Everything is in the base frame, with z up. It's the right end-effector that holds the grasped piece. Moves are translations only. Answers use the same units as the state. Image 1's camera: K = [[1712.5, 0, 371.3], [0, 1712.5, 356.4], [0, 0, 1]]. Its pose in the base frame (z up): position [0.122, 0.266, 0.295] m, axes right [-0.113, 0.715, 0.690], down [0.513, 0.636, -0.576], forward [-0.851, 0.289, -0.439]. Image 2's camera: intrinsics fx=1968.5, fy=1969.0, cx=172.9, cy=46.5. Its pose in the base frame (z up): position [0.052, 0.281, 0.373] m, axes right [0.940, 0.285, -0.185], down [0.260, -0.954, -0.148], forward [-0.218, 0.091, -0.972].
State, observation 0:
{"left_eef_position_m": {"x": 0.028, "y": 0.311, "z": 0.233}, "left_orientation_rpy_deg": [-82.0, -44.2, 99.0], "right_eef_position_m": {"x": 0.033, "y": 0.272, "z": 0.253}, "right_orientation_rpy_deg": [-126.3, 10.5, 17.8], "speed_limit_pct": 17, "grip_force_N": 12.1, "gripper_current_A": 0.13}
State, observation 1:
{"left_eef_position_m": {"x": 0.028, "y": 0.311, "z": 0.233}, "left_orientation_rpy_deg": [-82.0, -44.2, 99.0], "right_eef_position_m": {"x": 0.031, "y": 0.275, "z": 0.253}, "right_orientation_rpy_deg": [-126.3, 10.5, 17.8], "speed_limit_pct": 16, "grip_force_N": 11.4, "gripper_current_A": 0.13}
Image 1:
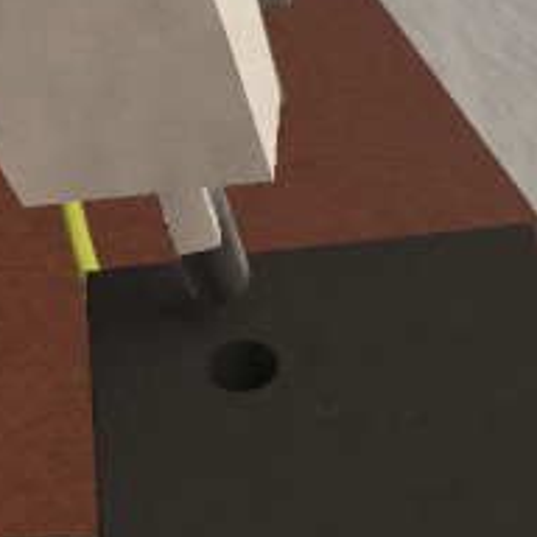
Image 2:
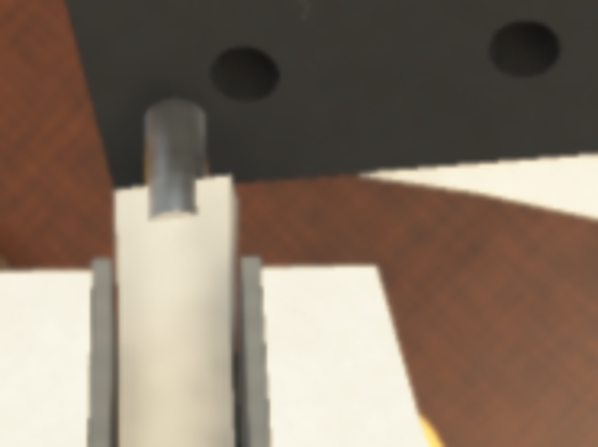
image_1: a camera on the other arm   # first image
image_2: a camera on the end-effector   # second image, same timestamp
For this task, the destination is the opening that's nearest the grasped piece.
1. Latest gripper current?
0.13 A
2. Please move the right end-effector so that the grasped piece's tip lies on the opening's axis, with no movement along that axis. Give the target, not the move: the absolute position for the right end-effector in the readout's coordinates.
{"x": 0.035, "y": 0.277, "z": 0.254}
